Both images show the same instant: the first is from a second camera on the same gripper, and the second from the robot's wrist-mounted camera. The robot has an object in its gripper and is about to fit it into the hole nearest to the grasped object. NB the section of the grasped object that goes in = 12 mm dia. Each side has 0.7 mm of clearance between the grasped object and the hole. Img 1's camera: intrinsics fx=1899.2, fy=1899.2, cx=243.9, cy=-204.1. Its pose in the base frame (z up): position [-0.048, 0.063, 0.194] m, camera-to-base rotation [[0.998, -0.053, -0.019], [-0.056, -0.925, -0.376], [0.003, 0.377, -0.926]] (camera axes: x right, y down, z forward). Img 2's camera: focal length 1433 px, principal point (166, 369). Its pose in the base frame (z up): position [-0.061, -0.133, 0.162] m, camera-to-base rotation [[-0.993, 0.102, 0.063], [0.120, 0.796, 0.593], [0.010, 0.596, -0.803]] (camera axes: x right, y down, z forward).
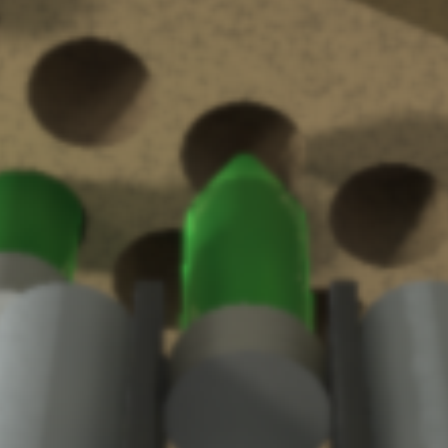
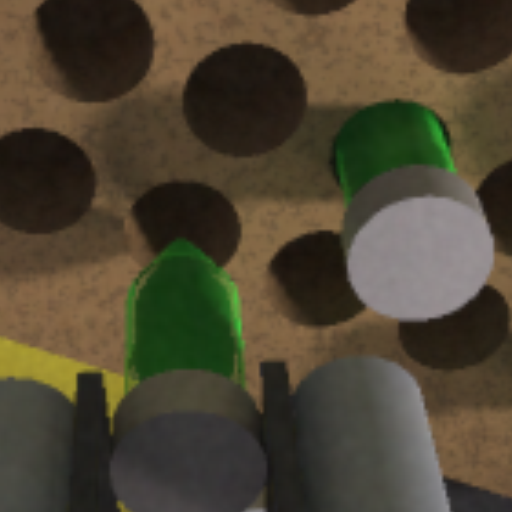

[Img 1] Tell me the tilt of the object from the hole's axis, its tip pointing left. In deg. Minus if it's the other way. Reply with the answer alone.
0
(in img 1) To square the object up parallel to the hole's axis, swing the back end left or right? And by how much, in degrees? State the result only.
0°
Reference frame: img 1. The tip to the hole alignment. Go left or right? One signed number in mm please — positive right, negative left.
-0.3
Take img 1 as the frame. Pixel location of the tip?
(245, 167)
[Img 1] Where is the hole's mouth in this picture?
(243, 155)
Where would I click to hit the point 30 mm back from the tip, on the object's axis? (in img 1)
(247, 354)
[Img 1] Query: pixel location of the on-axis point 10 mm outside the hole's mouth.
(243, 210)
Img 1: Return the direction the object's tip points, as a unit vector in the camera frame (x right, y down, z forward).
[0.00, -0.38, 0.93]
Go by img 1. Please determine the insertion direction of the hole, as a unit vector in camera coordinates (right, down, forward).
[0.00, -0.38, 0.93]
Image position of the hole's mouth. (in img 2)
(182, 232)
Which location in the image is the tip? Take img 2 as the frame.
(180, 250)
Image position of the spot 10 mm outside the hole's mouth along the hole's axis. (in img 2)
(184, 280)
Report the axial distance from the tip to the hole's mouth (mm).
3.0 mm
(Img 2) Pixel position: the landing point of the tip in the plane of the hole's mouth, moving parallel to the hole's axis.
(180, 236)
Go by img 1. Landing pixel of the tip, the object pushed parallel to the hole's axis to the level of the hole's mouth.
(245, 151)
